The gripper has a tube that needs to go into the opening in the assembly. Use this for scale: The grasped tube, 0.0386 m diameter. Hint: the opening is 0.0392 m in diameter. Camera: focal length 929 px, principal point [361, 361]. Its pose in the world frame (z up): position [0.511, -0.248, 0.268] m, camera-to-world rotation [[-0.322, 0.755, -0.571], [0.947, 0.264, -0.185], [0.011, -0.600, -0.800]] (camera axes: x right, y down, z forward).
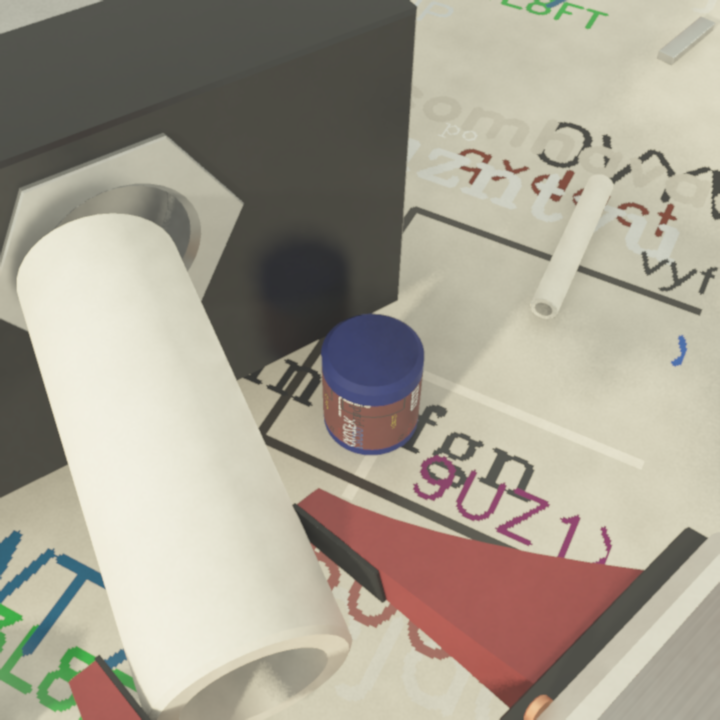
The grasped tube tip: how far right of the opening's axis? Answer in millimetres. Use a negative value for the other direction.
-7.1
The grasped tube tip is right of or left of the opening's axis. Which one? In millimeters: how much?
7.1 mm left
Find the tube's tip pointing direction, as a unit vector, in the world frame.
[-0.73, -0.68, 0.00]
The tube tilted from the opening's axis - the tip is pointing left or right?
Right
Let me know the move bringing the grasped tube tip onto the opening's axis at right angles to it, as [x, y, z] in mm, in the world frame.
[-6.1, 4.8, -2.1]
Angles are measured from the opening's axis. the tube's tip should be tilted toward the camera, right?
yes
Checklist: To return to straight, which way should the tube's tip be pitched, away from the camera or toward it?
The tip should be pitched 2° toward the camera.
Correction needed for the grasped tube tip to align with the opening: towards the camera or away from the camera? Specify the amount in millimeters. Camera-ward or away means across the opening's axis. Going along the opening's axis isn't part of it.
3.7 mm away
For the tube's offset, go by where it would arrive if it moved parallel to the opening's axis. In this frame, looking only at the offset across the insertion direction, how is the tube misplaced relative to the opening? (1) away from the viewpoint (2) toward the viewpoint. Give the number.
2
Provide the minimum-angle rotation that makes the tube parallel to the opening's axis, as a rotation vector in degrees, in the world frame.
[0, 0, 9]
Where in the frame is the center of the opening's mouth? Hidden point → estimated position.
[122, 256]
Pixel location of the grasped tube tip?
[100, 276]
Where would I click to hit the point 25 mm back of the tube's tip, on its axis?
[128, 351]
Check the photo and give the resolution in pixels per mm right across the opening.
4.1
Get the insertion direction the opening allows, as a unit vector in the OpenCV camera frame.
[-0.55, -0.67, 0.50]
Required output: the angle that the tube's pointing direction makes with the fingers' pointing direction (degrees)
25
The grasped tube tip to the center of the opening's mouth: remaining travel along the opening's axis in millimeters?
5.2 mm
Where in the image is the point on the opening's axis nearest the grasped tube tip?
[131, 269]
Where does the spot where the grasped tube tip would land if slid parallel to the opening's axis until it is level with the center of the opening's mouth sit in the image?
[91, 262]
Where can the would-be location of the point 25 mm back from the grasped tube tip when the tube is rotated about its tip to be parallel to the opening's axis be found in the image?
[145, 345]
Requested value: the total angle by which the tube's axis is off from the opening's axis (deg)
9
